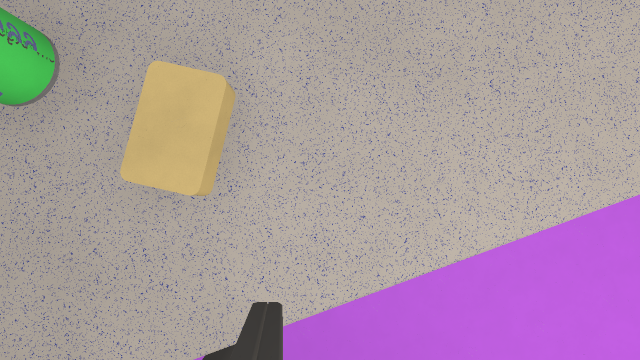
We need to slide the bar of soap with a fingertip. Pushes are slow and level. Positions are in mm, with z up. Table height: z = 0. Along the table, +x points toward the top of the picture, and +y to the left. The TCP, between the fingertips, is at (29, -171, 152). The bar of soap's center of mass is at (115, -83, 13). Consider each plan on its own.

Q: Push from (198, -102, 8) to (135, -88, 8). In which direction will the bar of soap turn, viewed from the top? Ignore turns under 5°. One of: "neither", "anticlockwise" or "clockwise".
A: neither

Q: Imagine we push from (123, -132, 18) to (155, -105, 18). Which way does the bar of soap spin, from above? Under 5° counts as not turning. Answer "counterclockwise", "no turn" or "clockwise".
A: counterclockwise

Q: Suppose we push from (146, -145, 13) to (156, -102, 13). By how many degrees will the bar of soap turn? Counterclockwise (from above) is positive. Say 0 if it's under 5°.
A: 20

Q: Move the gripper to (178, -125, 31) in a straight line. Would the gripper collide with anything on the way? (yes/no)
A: no

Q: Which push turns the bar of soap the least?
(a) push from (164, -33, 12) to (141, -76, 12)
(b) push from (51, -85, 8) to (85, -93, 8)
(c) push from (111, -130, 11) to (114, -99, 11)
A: (c)

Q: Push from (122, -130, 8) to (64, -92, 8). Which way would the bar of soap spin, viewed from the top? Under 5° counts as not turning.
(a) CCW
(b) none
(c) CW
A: c
